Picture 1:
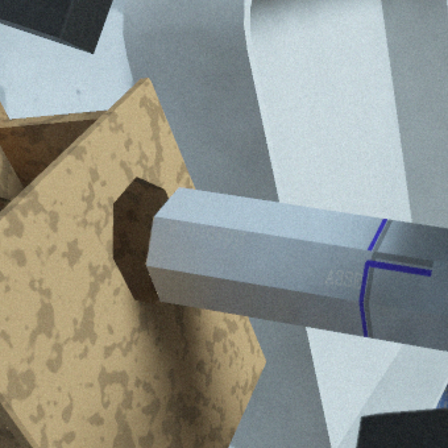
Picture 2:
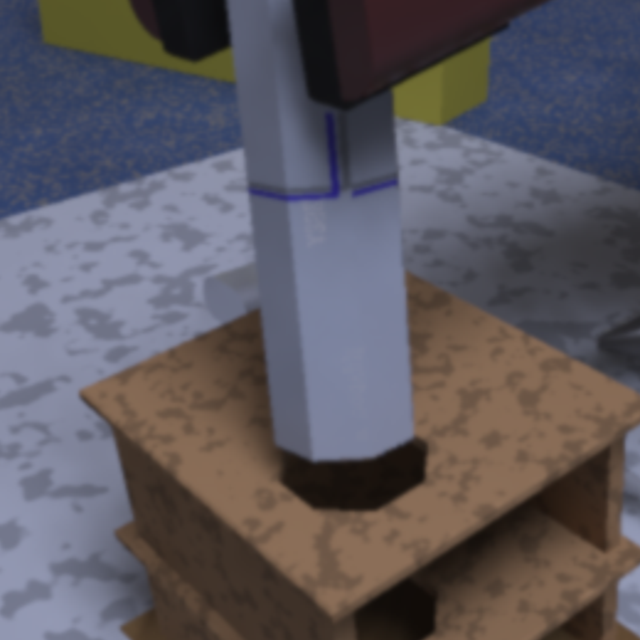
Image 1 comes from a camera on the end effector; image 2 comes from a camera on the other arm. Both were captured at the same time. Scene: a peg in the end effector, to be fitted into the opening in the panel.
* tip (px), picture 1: (179, 246)
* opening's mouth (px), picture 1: (150, 242)
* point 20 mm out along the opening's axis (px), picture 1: (283, 233)
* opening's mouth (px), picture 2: (354, 462)
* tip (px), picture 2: (346, 431)
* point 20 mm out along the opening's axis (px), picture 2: (339, 321)
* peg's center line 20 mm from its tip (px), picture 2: (332, 270)
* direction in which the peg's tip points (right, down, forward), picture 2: [0.06, 0.93, 0.35]
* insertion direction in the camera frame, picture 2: [0.06, 0.84, 0.54]
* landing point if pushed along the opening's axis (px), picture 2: (349, 459)
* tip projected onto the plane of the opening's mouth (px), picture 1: (153, 247)

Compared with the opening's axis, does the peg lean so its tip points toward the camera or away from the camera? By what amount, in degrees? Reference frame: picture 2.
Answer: 12° toward

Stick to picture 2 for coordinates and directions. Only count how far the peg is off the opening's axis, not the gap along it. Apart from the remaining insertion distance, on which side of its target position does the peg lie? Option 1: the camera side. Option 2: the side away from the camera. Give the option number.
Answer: 2

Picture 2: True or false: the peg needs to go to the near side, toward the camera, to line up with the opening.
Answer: True

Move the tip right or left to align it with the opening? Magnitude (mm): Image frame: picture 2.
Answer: 0.6 mm right

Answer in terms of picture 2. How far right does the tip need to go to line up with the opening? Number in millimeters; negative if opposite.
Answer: 0.6
